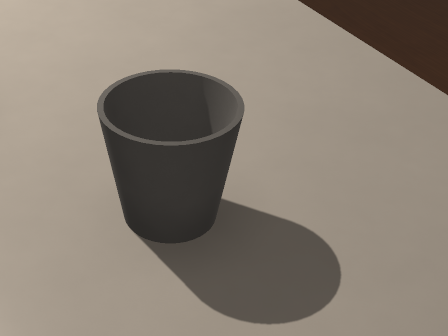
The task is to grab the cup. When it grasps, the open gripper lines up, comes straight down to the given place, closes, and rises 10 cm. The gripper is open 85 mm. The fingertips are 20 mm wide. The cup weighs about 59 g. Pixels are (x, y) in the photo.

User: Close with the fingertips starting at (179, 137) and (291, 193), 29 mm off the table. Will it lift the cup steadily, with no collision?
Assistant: No
